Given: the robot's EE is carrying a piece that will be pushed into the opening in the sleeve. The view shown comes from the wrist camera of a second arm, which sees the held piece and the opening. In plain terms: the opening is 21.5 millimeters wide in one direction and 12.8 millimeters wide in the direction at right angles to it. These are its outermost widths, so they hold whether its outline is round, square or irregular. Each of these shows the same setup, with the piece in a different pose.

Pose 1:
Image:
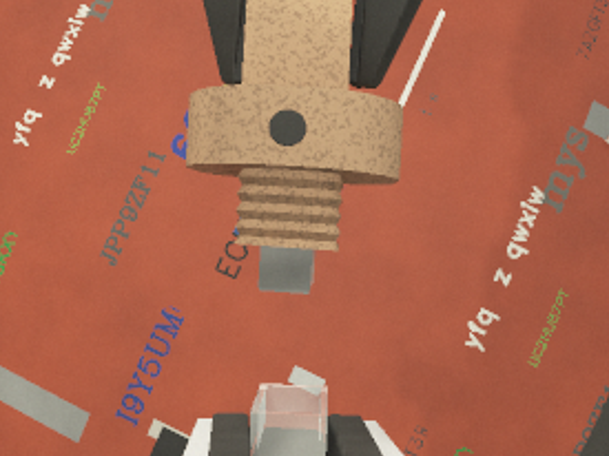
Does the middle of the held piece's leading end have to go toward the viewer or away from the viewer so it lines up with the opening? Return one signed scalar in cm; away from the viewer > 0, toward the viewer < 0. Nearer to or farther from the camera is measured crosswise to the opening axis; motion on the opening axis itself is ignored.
+0.17
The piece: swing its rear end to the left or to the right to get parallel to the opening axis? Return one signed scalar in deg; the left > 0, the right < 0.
+2
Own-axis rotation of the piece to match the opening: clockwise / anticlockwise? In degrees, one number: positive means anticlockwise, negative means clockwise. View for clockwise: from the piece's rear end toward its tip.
+2

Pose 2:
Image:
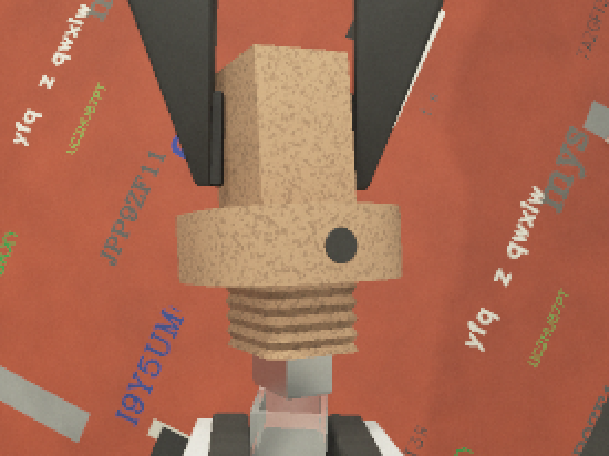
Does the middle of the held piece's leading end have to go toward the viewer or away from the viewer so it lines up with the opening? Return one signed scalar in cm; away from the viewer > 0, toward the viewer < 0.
+0.20
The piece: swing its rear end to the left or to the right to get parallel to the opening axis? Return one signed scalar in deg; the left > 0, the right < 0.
-4
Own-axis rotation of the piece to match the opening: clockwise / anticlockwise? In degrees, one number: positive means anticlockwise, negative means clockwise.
-27

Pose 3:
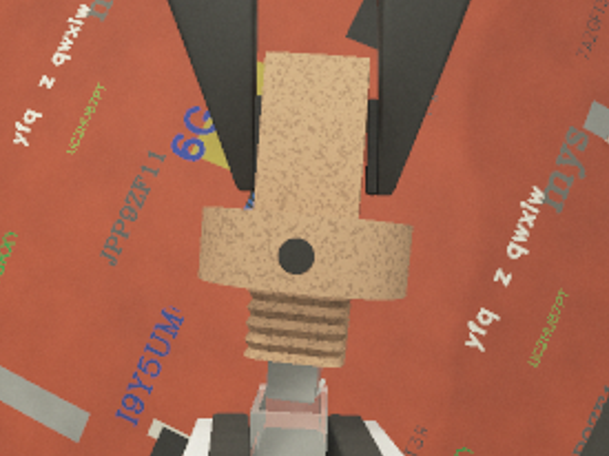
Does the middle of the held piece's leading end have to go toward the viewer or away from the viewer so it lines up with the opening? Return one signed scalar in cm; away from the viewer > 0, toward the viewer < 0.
0.00
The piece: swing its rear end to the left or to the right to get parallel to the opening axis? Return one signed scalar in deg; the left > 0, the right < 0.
+3
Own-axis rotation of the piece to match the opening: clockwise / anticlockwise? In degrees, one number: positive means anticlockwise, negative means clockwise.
+4
